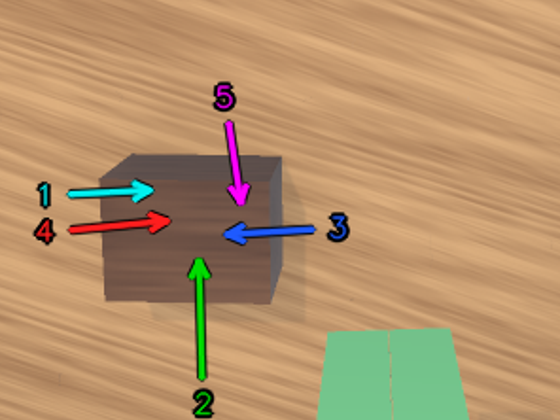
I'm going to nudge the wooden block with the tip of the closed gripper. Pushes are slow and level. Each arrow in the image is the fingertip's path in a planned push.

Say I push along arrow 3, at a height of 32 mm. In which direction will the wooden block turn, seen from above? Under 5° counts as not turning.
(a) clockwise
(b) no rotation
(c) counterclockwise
b
